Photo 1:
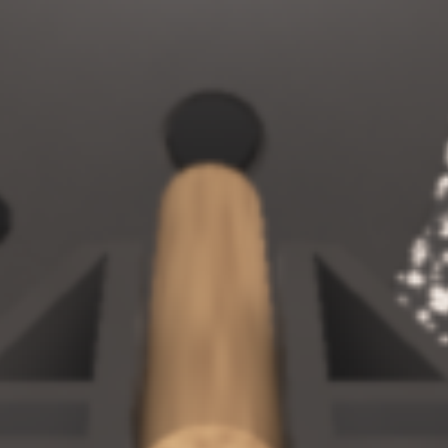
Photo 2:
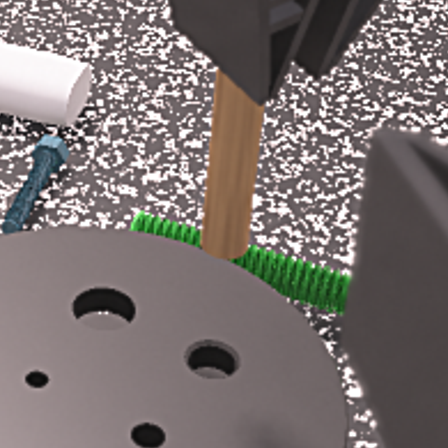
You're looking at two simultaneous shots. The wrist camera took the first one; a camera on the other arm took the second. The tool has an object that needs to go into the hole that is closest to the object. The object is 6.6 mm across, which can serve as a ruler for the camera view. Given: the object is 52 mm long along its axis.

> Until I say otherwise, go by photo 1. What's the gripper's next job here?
It's lined up and straight, so push it straight in.
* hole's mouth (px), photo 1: [212, 143]
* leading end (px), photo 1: [210, 213]
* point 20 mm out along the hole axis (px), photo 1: [212, 203]
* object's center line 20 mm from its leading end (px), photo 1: [210, 295]
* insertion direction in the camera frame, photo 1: [0.00, -0.22, 0.98]
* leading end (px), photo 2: [224, 244]
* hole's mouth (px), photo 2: [212, 359]
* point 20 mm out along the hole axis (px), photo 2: [223, 257]
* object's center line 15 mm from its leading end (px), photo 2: [232, 159]
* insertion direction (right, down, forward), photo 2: [0.04, 0.83, 0.56]
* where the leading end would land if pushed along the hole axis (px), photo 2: [211, 360]
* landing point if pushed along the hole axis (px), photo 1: [210, 144]
